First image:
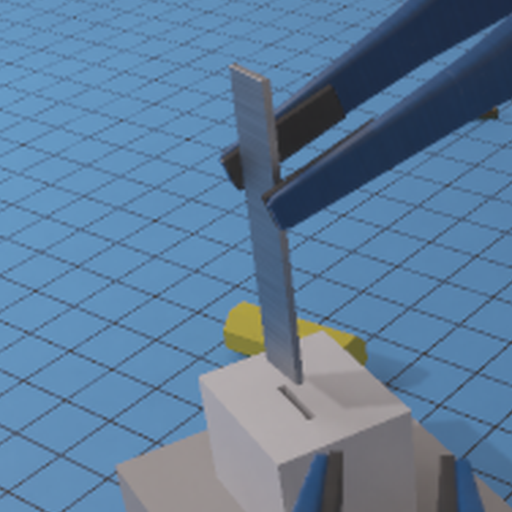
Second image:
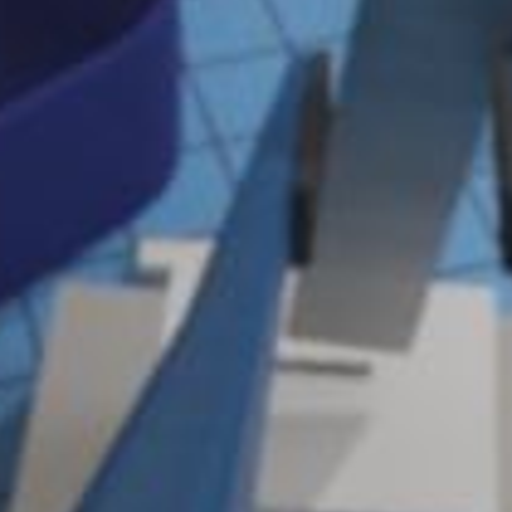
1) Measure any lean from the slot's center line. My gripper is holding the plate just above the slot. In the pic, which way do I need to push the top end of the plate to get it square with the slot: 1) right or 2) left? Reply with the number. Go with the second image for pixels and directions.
2
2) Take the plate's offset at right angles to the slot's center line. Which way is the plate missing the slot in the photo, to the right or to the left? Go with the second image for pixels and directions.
It's missing it to the right.
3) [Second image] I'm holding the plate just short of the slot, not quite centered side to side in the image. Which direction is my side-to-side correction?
Leftward.
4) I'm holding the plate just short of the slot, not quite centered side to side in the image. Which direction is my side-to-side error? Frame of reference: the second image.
Rightward.
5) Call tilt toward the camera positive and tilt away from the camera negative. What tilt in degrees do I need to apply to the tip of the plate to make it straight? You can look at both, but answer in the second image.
+3°
